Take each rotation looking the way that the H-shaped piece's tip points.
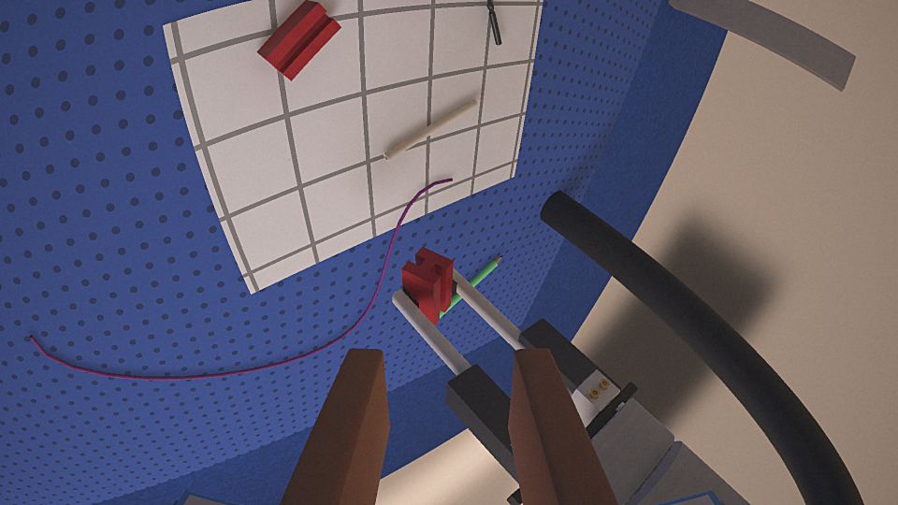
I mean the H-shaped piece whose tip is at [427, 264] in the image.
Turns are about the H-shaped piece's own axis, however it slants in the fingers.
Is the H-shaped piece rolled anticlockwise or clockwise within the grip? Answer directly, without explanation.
Clockwise
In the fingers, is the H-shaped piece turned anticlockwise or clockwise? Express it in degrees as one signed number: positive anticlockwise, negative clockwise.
-21
